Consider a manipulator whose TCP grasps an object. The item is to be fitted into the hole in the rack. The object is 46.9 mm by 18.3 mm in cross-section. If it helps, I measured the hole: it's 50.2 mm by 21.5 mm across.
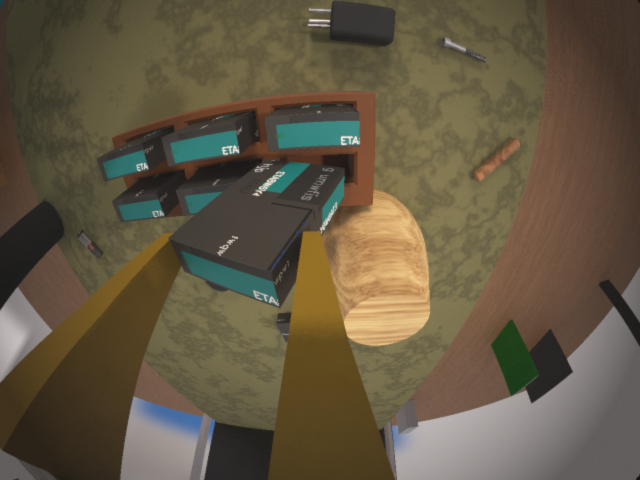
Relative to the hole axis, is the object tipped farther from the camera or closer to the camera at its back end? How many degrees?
farther, 7°
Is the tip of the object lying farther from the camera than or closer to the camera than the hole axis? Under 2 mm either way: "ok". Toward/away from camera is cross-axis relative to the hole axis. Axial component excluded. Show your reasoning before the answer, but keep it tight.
Tip at (303,177), hole at (317,170)
Gap along the axis ≈ 29.8 mm
Pushed straight in, it lands at (306,162)
Its miss has a component of 7.6 px closer to the camera
Scale that way ≈ 1.39 px/mm
Offset = 7.6 / 1.39 = 5.5 mm
Answer: closer
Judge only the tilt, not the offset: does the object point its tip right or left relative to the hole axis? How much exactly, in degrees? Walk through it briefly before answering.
Tip at (303,177)
50 mm back along its center line: (256,228)
If it were straight, that would be at (295,224)
The difference has a component of 40.8 px left
At about 2.47 px/mm, that's 40.8 / 2.47 = 16.5 mm
Its back end leans asin(16.5 / 50) = 19° that way, so its tip points right
Answer: right, 19°
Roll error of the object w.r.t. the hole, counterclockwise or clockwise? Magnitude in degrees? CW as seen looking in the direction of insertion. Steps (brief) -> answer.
Across its tip, its midline runs from (267,173) to (344,183)
Matched to the hole, that would run from (268,175) to (344,181)
So it's rolled about 2° clockwise
Answer: clockwise, 2°
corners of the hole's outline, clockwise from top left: (279,158), (354,154), (354,184), (282,187)
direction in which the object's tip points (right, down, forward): [0.36, -0.60, 0.71]
